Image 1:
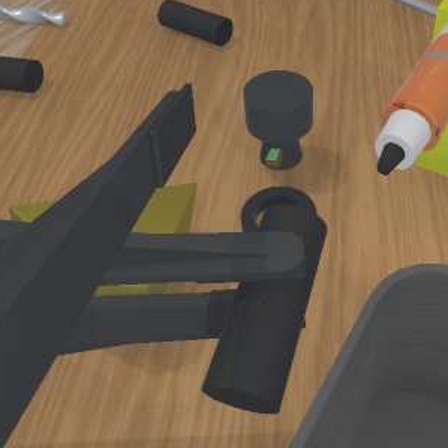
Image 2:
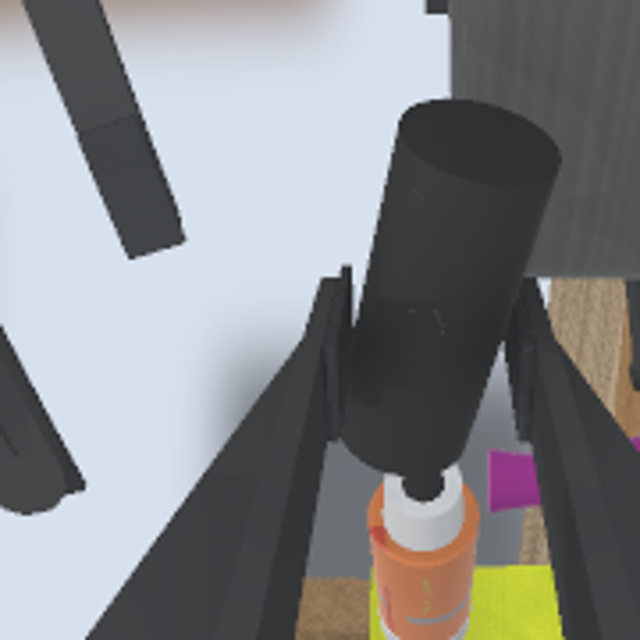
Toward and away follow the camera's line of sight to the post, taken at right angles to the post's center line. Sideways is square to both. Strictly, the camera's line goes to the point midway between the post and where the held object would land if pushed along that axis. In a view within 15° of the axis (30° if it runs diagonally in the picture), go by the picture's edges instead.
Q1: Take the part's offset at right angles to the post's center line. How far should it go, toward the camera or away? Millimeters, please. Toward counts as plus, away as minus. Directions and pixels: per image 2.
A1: -11.5 mm
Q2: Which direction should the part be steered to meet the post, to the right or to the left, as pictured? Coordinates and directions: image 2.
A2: It should be steered to the right.
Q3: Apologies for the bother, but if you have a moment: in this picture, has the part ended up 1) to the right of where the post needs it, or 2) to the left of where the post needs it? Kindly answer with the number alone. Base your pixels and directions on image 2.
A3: 2
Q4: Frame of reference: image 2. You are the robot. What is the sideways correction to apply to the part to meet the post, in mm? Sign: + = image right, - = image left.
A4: +2.9 mm
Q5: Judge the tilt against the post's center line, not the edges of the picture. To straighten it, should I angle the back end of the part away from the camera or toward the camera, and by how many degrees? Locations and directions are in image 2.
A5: Toward the camera, 14 degrees
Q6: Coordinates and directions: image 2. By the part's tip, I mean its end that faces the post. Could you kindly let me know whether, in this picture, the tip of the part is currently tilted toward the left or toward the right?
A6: The tip is tilted toward the left.
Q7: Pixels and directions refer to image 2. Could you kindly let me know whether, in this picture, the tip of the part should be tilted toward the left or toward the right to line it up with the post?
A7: The tip should be tilted toward the right.
